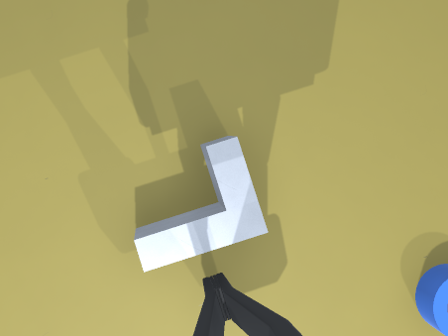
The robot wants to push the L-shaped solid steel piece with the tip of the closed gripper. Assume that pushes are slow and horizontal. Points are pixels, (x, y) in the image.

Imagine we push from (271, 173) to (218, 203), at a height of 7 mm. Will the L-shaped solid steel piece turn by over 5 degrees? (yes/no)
no
